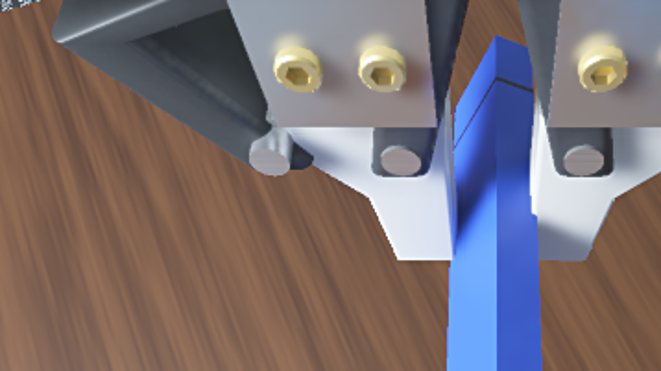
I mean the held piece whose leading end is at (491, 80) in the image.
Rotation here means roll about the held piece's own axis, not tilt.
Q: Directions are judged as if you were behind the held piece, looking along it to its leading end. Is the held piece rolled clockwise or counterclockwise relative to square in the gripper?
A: Clockwise
